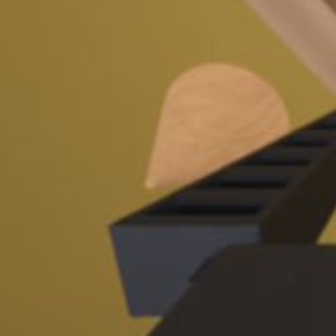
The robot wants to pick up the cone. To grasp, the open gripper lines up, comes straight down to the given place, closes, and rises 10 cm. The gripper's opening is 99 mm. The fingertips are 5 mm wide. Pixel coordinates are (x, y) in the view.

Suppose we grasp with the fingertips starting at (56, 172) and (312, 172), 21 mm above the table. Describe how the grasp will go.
It slips out of the fingers as they lift.
